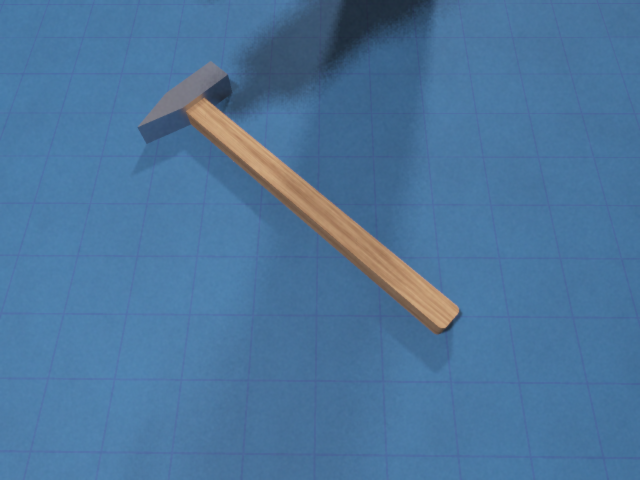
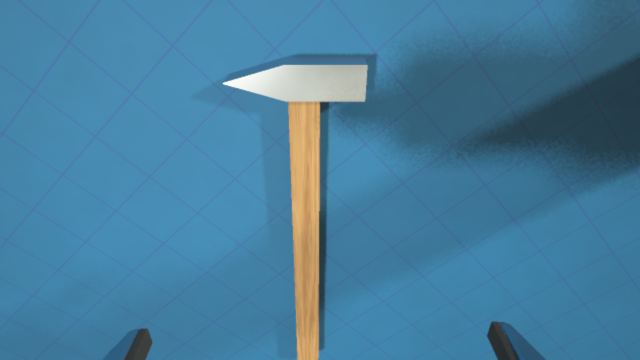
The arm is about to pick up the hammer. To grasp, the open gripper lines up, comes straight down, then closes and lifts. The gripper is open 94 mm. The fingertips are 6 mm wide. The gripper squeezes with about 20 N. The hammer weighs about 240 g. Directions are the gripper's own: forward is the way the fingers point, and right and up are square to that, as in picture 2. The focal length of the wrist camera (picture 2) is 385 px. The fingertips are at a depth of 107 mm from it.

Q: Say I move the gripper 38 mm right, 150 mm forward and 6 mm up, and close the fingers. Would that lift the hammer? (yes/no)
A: no

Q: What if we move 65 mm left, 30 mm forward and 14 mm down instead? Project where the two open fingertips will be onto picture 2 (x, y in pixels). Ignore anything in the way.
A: [9, 293] and [269, 288]

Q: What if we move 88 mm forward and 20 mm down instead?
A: [224, 212] and [411, 208]
